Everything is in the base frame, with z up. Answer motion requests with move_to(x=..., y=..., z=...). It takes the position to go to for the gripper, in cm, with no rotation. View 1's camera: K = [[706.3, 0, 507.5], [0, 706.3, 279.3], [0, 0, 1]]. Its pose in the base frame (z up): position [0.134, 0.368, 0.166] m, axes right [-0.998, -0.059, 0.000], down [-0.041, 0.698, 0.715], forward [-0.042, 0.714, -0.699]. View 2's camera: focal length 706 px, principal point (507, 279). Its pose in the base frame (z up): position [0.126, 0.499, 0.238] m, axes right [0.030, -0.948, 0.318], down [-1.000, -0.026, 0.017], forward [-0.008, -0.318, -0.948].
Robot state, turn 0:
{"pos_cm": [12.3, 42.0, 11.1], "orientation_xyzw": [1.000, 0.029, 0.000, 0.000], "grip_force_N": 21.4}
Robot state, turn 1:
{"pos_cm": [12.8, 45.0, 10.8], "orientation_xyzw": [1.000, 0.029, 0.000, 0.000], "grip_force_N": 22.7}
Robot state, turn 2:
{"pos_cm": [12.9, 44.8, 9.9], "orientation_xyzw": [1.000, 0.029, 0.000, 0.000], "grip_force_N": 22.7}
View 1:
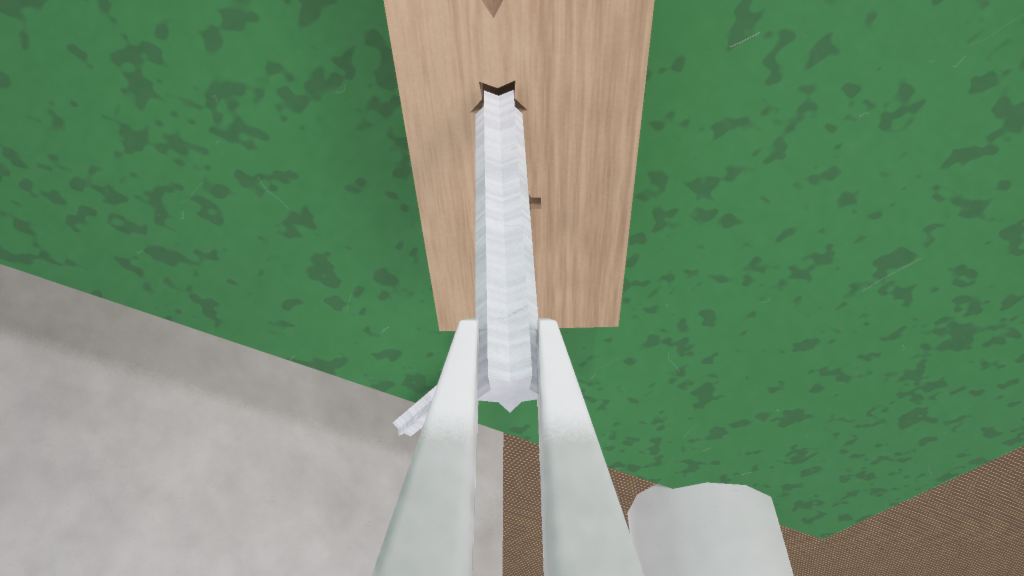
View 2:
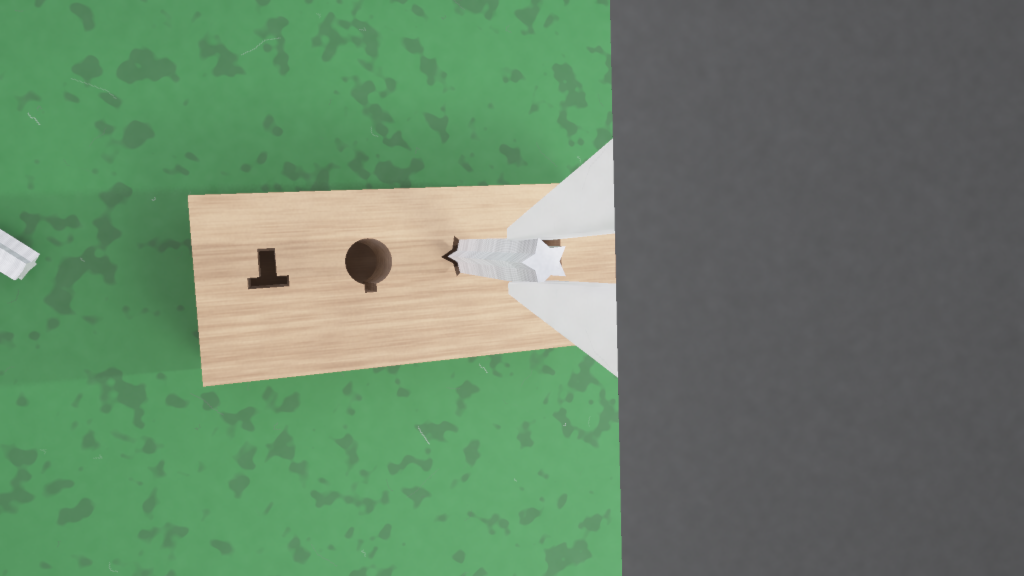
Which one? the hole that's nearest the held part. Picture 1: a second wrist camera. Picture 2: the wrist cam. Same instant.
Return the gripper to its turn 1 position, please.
move_to(x=12.8, y=45.0, z=10.8)
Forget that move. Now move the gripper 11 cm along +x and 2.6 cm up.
move_to(x=23.9, y=44.8, z=12.5)
